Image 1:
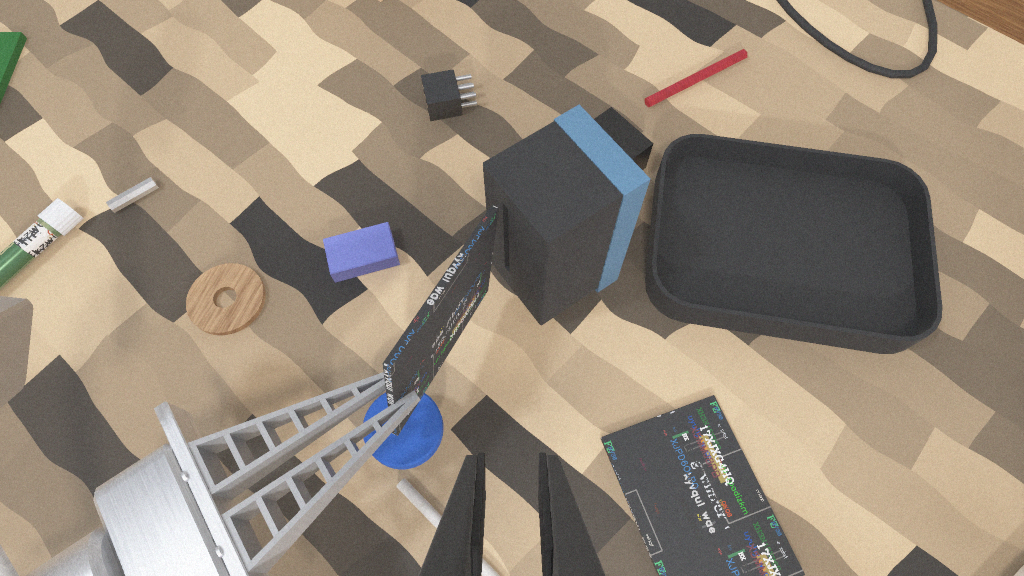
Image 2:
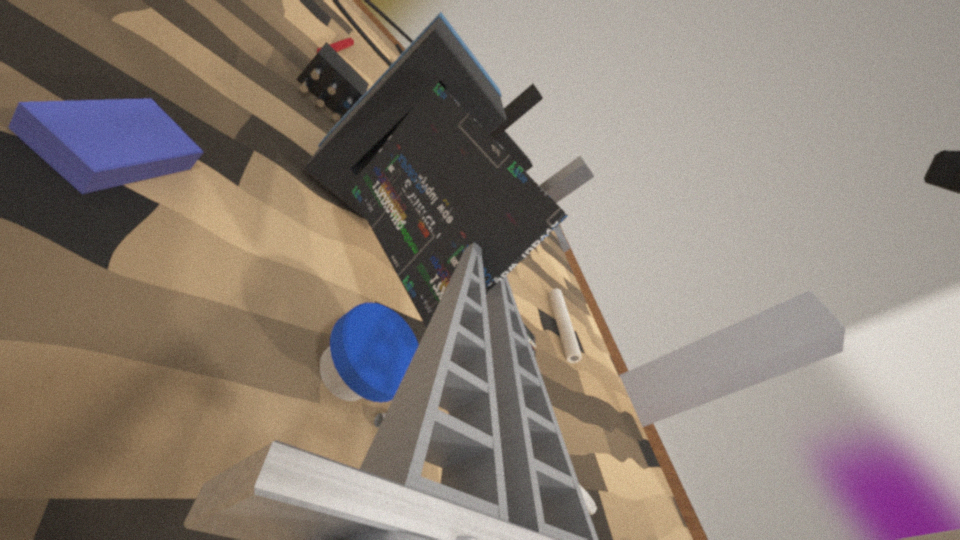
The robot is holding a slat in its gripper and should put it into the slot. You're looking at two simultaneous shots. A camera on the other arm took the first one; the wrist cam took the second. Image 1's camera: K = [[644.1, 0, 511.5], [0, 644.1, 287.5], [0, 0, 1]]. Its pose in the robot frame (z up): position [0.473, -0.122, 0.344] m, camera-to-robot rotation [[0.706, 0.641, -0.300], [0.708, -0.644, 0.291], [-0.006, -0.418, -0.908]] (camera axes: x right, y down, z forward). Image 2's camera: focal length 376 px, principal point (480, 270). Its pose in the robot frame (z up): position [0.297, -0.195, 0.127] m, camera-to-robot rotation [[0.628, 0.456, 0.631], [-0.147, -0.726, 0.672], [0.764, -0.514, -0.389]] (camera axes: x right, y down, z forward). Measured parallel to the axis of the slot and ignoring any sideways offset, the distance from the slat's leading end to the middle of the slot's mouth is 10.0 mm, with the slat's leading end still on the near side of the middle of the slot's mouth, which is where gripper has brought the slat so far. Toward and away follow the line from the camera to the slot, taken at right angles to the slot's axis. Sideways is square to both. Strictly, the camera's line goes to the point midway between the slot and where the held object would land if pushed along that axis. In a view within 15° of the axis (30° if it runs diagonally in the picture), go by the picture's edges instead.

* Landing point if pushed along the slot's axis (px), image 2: (395, 131)
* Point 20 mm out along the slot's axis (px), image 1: (473, 261)
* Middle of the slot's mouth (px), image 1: (506, 241)
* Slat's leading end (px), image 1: (489, 250)
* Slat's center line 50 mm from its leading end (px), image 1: (441, 324)
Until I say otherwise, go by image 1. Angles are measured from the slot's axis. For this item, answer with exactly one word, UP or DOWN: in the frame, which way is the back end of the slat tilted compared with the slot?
DOWN
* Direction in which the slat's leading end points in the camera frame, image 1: [0.42, -0.71, 0.56]
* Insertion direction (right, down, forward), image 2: [-0.04, -0.64, 0.77]
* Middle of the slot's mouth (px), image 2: (395, 131)
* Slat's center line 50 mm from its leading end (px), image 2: (440, 203)
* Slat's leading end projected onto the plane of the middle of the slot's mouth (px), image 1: (506, 240)
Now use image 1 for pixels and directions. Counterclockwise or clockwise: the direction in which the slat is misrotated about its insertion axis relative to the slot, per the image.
counterclockwise
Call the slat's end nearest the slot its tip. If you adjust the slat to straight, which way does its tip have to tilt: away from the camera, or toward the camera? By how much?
Toward the camera, 25 degrees
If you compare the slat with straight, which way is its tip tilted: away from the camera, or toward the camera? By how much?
Away from the camera, 25 degrees
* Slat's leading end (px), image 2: (392, 138)
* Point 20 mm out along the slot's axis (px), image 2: (389, 147)
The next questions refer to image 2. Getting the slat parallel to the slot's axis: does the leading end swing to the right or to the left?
Right
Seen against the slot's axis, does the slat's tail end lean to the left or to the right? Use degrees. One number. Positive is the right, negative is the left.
32
